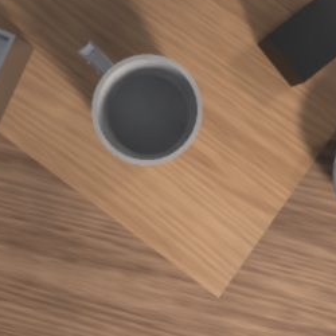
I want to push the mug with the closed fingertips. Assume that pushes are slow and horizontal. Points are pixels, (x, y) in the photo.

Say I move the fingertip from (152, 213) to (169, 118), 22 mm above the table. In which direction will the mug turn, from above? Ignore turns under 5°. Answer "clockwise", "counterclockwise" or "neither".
counterclockwise
